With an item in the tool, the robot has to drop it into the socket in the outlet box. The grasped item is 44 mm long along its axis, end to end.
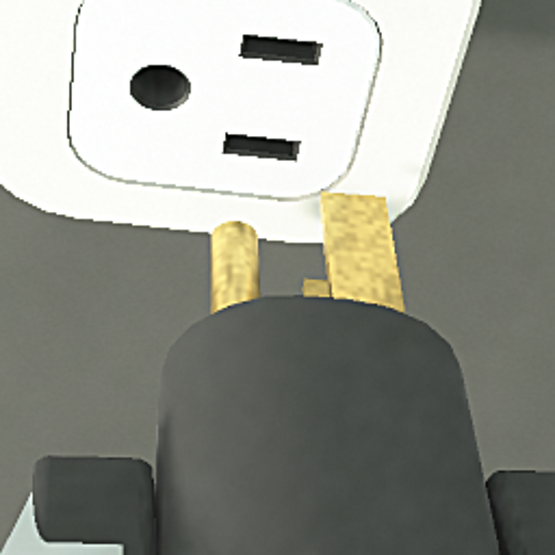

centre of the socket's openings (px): x=219, y=94
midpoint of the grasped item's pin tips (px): x=291, y=237
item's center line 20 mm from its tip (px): x=305, y=407
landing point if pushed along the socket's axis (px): x=290, y=203
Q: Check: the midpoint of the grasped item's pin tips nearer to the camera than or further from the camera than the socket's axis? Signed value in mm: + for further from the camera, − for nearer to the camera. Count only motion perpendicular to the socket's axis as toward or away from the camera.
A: 15
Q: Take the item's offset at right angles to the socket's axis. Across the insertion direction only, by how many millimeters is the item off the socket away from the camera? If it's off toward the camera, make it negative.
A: +15 mm
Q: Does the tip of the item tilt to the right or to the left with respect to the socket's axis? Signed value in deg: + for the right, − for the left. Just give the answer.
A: -1
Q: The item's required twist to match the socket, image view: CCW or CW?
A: CW
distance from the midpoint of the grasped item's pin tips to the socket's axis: 17 mm
